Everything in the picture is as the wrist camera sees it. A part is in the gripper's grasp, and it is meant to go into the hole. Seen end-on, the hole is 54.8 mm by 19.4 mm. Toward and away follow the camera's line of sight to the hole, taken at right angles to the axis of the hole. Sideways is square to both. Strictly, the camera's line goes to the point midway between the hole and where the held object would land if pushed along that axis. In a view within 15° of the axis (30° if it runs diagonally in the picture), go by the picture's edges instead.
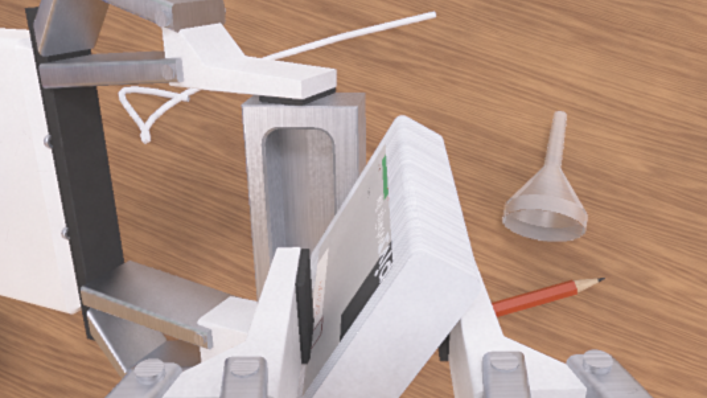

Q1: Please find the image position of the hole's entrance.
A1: (301, 221)
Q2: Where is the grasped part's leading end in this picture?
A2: (374, 201)
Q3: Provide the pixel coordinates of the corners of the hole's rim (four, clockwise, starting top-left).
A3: (263, 129), (331, 130), (337, 304), (275, 302)
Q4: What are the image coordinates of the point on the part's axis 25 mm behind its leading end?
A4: (375, 247)
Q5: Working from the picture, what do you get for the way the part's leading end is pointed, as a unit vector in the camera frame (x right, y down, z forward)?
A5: [-0.03, -0.48, 0.88]
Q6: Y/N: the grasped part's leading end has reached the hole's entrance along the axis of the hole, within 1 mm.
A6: no
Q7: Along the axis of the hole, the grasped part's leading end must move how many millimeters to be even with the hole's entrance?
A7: 11.5 mm
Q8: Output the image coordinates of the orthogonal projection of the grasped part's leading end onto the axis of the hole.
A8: (294, 236)
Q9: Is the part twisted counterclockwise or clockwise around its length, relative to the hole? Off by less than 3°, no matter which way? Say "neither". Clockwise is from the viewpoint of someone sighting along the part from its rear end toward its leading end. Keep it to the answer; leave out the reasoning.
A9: clockwise
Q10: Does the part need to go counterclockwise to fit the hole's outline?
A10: Yes
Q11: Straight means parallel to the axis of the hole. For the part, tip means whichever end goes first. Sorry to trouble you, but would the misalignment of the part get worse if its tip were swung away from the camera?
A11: No
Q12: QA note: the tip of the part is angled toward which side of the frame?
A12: Left
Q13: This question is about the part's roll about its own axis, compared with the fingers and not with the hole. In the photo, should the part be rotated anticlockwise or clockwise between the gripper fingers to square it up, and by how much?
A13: It should be rotated 31° anticlockwise between the fingers.
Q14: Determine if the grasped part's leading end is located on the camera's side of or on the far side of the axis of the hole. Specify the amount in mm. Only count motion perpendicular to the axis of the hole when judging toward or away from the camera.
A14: 18.8 mm to the camera's side
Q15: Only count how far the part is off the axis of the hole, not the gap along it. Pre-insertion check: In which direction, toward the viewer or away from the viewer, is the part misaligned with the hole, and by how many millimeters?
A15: Toward the viewer, 18.8 mm
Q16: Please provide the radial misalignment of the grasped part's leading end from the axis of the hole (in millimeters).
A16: 25.3
